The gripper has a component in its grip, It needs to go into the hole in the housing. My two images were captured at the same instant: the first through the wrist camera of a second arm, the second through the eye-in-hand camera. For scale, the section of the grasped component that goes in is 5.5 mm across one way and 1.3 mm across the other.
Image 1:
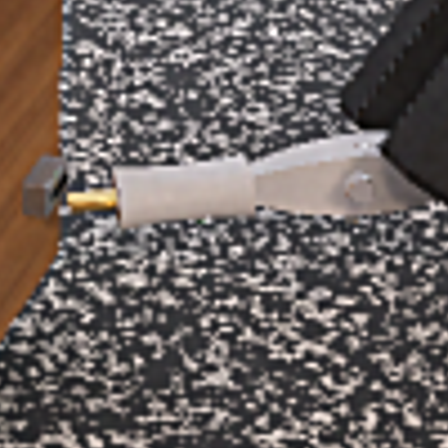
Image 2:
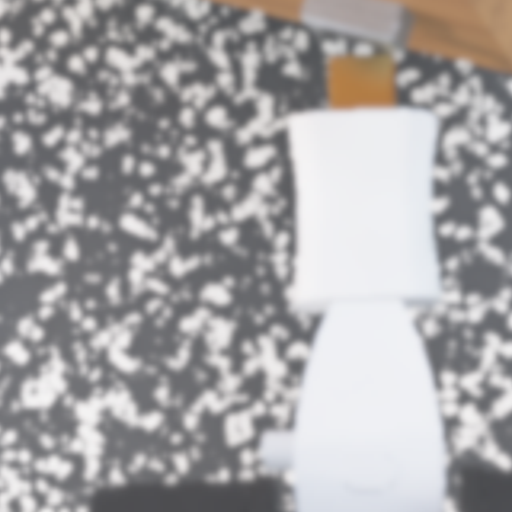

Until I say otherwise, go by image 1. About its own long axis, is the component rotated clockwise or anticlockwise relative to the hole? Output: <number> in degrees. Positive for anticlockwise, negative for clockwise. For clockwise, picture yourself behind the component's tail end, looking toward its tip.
-11

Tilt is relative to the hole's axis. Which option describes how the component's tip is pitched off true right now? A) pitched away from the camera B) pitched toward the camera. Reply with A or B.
B

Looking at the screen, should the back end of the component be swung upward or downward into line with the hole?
downward

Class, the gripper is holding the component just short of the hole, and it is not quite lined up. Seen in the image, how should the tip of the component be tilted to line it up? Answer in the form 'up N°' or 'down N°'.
up 13°

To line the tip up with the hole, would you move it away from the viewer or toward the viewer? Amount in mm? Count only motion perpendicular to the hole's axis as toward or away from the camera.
1.4 mm toward

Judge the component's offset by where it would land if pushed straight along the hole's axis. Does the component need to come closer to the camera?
Yes.
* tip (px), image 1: (68, 203)
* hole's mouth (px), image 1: (59, 187)
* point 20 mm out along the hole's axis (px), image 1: (227, 209)
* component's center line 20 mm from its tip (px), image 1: (238, 186)
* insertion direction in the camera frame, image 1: [-0.95, -0.16, 0.27]
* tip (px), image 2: (361, 57)
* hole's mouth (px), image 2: (352, 37)
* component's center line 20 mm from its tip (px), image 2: (367, 290)
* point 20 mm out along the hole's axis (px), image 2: (284, 270)
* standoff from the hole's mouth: 1.0 mm
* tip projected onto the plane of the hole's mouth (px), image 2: (364, 46)
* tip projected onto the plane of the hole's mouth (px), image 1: (60, 202)

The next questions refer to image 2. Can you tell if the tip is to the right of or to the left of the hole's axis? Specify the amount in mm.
1.2 mm right
